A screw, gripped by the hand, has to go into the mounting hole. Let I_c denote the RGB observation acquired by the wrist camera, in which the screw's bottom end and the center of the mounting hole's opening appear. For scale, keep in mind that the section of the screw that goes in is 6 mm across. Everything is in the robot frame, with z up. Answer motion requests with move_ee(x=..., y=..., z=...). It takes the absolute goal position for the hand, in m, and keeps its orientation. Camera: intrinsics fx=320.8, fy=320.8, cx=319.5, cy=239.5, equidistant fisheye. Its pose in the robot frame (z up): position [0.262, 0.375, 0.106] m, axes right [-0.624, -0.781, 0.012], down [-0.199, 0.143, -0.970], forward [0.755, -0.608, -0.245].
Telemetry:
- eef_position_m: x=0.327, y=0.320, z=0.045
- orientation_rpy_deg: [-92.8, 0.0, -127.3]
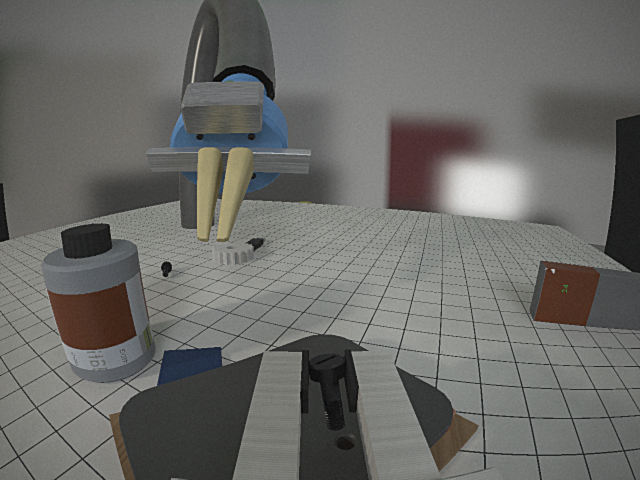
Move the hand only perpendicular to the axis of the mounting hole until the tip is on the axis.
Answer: move_ee(x=0.325, y=0.317, z=0.045)
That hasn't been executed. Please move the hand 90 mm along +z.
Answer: move_ee(x=0.327, y=0.320, z=0.135)
